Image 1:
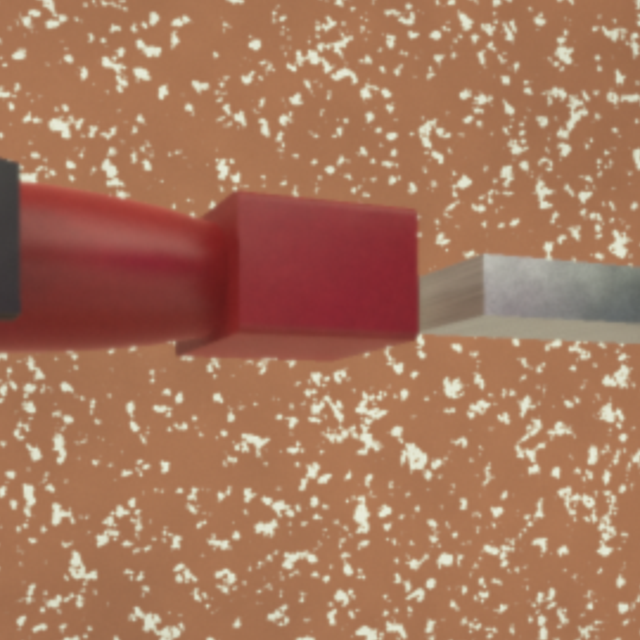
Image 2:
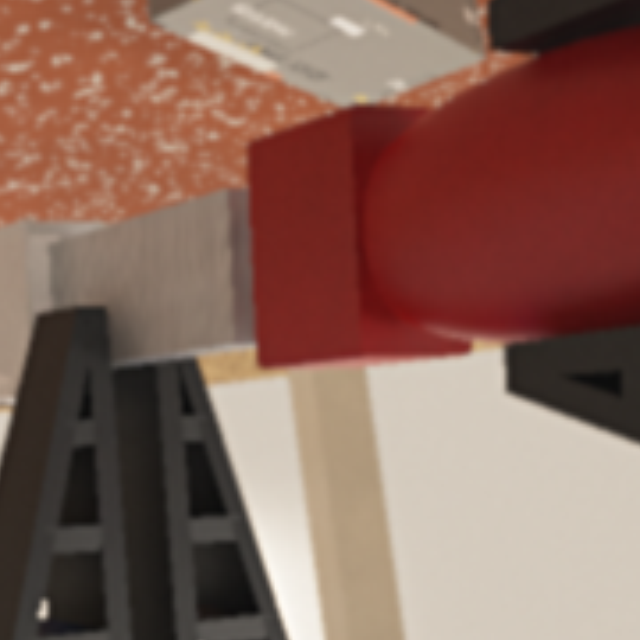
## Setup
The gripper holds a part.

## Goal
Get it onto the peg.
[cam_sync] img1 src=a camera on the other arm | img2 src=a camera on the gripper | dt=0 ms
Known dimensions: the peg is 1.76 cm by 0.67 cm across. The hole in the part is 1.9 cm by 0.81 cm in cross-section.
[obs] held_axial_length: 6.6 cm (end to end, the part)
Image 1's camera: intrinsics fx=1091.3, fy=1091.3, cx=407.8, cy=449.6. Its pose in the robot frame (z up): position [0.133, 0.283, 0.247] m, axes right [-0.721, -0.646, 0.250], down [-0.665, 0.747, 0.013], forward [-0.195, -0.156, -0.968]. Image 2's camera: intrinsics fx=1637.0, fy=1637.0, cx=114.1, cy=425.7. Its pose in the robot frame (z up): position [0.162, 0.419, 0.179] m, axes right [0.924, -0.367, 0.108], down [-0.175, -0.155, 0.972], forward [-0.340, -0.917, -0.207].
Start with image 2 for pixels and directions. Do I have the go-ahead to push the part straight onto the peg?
Yes. It's lined up and straight, so guide it straight on.

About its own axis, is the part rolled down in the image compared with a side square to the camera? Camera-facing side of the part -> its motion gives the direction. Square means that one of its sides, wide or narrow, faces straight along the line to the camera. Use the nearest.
No
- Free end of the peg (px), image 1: x=445, y=296
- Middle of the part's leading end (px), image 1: x=371, y=291
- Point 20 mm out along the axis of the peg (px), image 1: x=282, y=285
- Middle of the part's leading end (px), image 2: x=303, y=255
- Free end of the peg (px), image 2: x=256, y=266
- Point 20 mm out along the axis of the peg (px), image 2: x=360, y=243
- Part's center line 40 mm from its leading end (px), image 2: x=562, y=197
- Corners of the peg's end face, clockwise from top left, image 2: x=227, y=187, x=277, y=189, x=284, y=343, x=234, y=344
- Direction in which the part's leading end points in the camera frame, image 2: [-0.46, 0.03, 0.89]
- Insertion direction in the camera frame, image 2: [-0.46, 0.03, 0.89]
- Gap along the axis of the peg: 9.5 mm
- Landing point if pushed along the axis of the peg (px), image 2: x=256, y=266
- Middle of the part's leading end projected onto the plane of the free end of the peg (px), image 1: x=445, y=296

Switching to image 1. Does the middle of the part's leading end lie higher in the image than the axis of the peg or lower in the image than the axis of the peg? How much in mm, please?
0.0 mm
